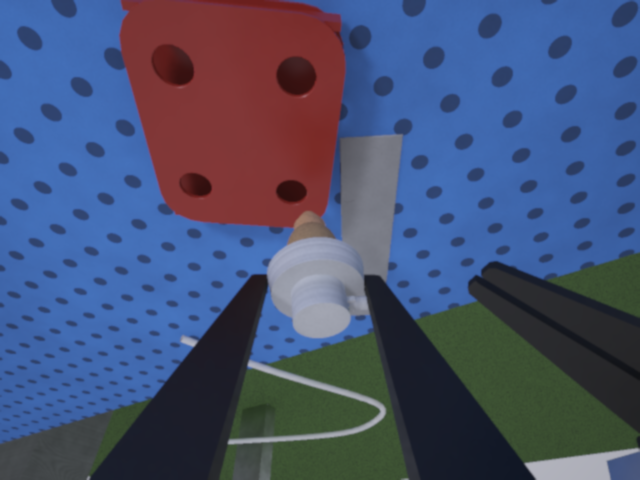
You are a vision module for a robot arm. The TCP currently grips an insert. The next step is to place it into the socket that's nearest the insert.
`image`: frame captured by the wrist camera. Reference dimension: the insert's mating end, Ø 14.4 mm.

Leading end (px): (308, 216)
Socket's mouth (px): (291, 193)
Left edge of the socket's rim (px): (276, 191)
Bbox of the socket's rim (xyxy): [276, 180, 307, 205]
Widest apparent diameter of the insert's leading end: 14 px
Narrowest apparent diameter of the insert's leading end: 11 px
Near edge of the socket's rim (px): (292, 180)
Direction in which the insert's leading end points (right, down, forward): [-0.10, -0.66, 0.74]
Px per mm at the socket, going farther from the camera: 1.6
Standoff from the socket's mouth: 18 mm
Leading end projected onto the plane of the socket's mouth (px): (309, 192)
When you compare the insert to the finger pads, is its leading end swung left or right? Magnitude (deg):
Left, 6°
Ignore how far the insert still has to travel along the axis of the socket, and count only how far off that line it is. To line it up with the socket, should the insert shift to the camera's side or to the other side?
the other side
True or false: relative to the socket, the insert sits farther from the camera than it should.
False
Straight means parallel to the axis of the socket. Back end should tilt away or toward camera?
away
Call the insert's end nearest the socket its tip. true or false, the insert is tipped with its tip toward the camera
false
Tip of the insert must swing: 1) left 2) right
2
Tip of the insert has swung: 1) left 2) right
1
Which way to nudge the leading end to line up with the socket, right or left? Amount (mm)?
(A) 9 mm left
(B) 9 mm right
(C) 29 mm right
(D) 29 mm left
A
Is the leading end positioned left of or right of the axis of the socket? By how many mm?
Right, 9 mm
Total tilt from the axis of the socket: 7°
